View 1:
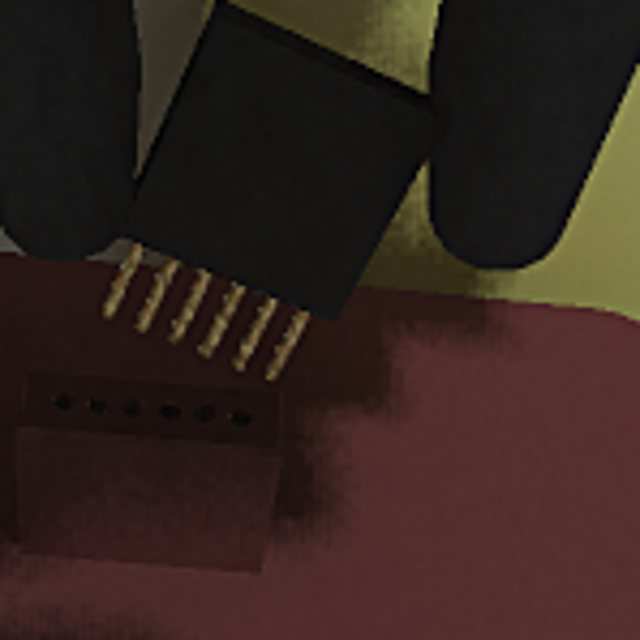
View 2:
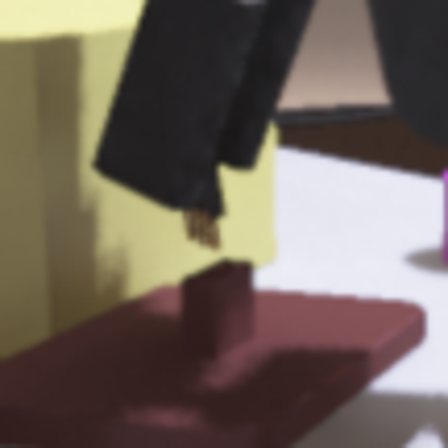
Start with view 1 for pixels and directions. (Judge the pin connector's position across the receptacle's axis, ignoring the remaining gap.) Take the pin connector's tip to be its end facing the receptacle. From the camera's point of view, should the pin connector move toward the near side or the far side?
Toward the near side.
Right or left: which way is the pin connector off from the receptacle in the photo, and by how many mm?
Right, 2 mm
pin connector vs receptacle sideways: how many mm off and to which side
2 mm, right
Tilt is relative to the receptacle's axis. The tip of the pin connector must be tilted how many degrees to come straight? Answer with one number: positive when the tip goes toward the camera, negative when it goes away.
-17°
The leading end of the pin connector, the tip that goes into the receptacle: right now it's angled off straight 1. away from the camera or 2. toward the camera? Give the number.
2
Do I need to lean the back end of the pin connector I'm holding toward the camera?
Yes.
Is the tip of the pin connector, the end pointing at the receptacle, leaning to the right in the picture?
No
